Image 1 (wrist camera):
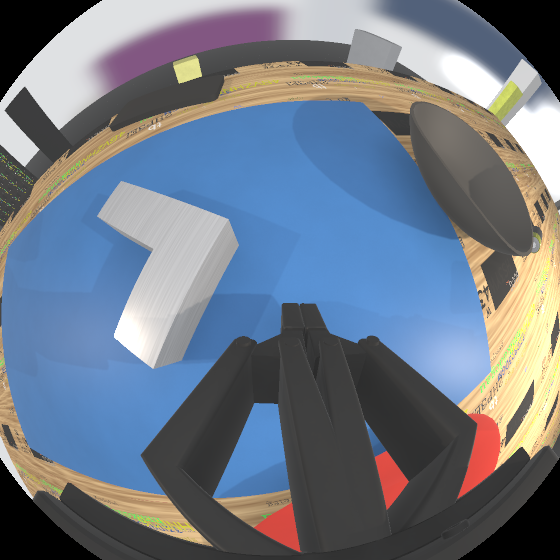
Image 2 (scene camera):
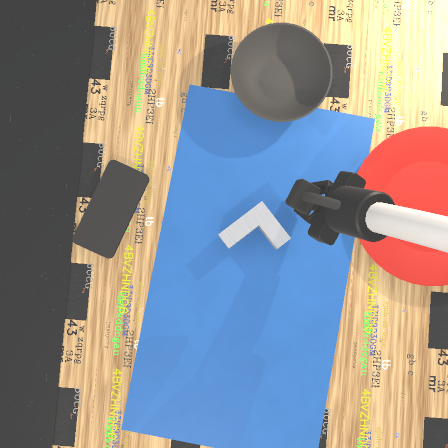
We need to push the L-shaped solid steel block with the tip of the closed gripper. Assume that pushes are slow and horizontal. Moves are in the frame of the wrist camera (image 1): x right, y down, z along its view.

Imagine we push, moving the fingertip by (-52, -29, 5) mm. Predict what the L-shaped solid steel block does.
It slides along with almost no turn.

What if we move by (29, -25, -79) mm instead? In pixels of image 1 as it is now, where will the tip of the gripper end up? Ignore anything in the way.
(495, 270)

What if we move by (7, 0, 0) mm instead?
(311, 325)
